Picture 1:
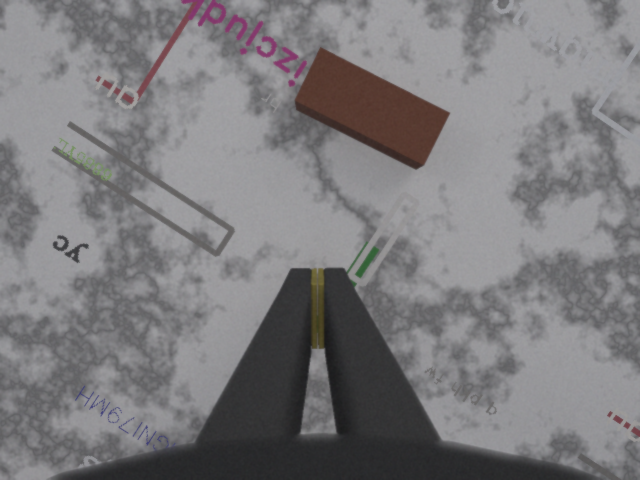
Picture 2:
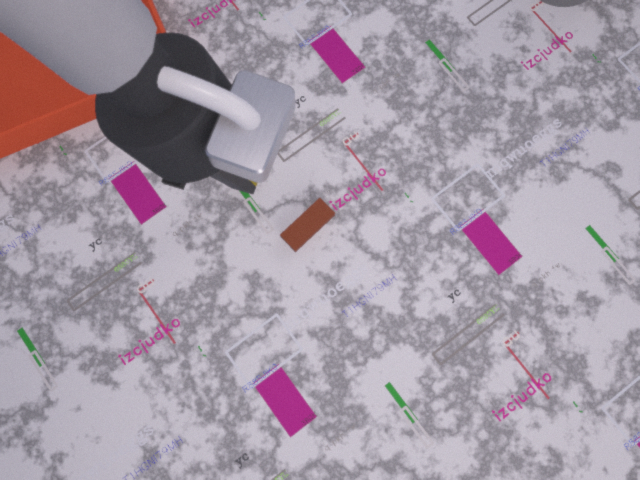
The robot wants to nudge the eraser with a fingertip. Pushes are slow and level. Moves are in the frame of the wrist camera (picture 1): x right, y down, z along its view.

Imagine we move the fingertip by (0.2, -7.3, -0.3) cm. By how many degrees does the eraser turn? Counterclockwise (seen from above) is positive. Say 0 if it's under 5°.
-39

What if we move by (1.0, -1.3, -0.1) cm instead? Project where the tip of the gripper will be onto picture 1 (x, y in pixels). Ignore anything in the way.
(344, 263)

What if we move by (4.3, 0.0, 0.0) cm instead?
(436, 298)
